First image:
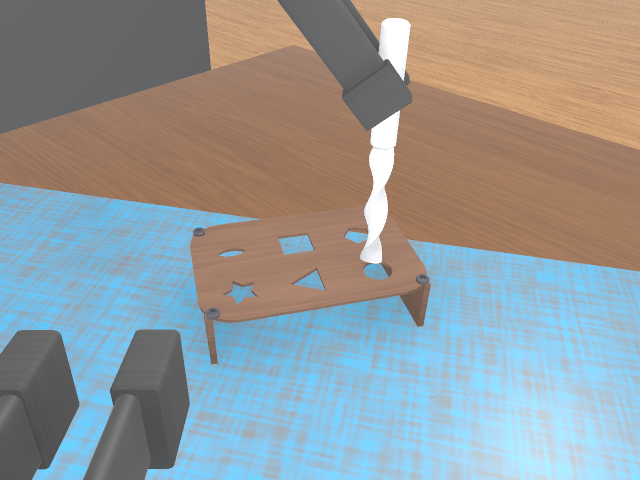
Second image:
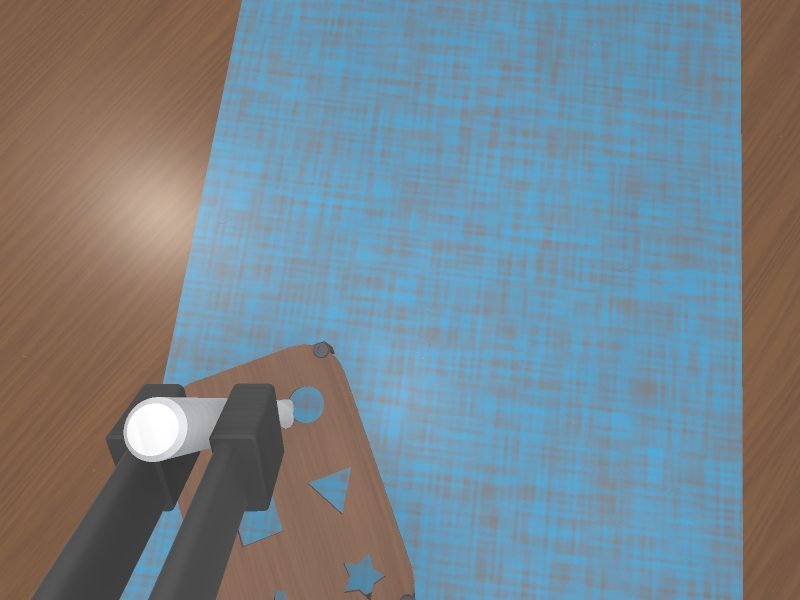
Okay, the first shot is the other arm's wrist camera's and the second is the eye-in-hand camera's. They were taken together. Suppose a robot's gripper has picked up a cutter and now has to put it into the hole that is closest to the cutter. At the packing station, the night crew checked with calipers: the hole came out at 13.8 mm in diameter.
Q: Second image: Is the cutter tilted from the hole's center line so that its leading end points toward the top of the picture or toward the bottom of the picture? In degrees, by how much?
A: 0°

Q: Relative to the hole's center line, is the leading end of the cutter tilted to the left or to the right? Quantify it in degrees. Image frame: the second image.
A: 1° left

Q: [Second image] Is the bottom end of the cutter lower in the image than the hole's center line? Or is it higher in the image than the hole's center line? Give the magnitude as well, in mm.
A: 3.4 mm lower

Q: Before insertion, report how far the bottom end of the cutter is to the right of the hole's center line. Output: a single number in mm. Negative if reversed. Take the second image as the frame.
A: -7.2

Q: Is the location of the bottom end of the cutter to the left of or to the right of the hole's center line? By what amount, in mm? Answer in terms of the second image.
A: 7.2 mm left

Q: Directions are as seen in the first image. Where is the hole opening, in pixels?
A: (377, 270)

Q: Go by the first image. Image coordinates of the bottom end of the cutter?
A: (370, 259)

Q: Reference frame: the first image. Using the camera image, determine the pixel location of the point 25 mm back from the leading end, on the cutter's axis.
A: (375, 216)

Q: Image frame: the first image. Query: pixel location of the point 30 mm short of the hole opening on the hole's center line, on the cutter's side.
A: (383, 216)

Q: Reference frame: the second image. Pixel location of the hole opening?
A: (306, 404)

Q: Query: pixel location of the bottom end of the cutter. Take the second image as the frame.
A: (286, 413)

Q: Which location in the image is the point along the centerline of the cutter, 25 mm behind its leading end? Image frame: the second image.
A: (271, 415)

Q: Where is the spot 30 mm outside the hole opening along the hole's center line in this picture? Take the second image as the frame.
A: (289, 405)

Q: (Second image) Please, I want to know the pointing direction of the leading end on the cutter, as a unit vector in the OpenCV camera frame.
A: [-0.02, 0.19, 0.98]

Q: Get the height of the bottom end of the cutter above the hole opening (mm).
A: 0.2

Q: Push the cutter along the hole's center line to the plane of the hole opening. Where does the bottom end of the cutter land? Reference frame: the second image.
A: (286, 413)

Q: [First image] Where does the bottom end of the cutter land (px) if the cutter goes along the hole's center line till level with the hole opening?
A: (370, 260)
